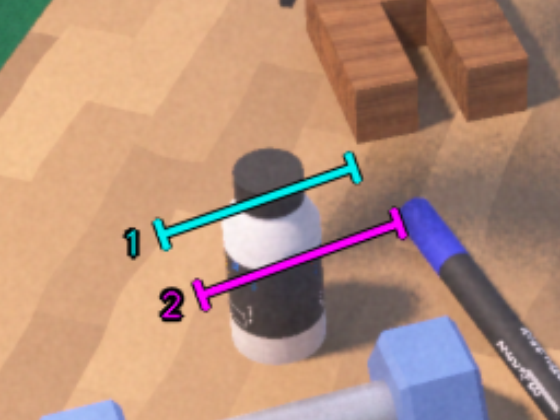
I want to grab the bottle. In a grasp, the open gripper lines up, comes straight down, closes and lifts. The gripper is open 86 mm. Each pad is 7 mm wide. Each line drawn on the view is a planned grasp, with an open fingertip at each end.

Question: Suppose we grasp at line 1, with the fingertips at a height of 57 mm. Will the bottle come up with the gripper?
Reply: No.
